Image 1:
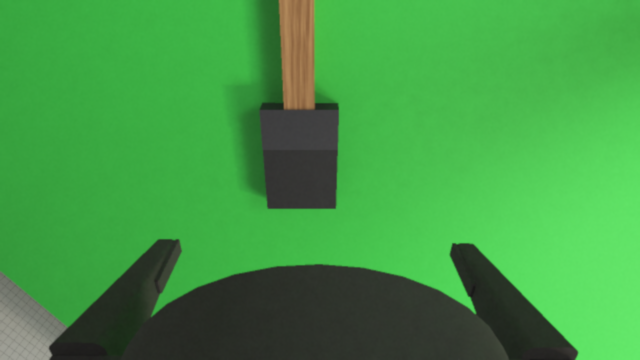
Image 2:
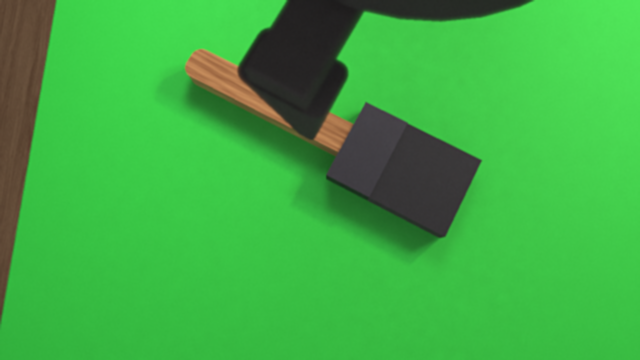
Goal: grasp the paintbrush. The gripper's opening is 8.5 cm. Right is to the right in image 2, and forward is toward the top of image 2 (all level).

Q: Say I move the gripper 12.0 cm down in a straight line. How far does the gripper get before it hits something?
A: All the way
